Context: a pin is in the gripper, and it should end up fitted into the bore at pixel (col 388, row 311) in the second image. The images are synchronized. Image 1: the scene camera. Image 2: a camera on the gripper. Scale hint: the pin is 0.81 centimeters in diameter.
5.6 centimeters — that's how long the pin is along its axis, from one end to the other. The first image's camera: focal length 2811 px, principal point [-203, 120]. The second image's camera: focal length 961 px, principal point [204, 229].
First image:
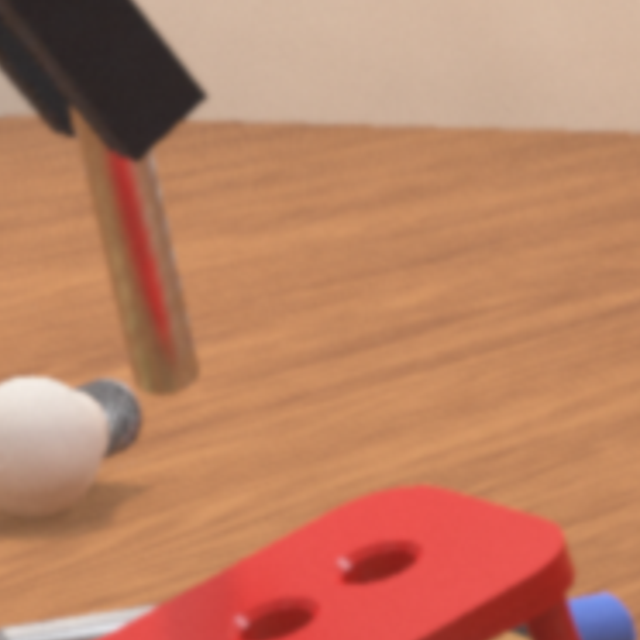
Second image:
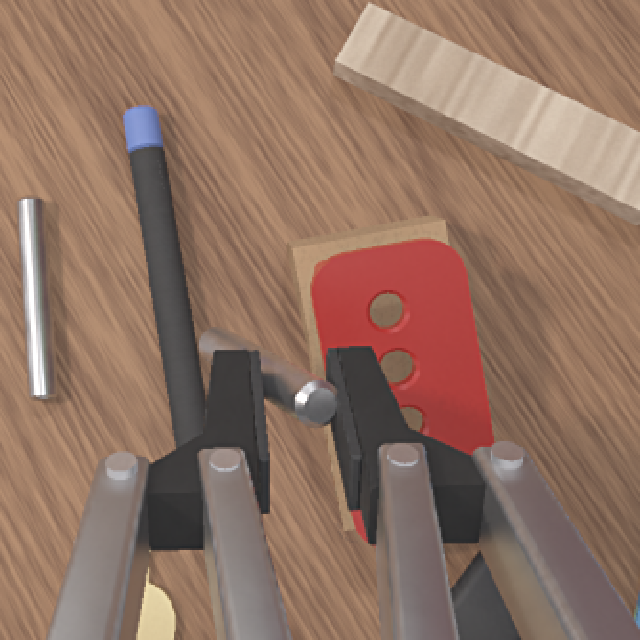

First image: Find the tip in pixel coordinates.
[168, 381]
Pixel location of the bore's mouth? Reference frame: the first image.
[376, 562]
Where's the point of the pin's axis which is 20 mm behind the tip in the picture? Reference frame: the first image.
[137, 244]
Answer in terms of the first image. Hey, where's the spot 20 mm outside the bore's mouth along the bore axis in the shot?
[319, 394]
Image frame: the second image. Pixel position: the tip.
[215, 343]
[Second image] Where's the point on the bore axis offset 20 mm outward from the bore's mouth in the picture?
[406, 328]
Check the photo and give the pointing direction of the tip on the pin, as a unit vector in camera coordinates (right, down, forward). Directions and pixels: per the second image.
[-0.30, -0.07, 0.95]
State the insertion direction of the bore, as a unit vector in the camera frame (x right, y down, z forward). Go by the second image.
[0.00, -0.09, 1.00]
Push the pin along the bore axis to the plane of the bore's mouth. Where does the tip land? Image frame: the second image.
[214, 331]
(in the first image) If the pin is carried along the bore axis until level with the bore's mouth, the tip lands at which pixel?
[204, 484]
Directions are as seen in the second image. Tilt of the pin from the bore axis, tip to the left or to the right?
left
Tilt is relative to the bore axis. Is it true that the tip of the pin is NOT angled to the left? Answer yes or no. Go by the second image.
no
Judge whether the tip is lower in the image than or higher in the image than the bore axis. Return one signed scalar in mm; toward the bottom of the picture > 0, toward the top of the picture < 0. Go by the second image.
+4.6
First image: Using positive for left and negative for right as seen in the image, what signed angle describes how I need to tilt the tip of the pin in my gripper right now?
-6°
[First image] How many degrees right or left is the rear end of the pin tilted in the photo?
6° right.
